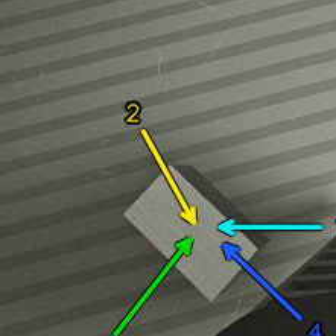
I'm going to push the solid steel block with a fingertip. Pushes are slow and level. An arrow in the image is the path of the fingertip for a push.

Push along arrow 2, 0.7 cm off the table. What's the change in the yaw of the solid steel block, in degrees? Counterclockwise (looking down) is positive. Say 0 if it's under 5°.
0
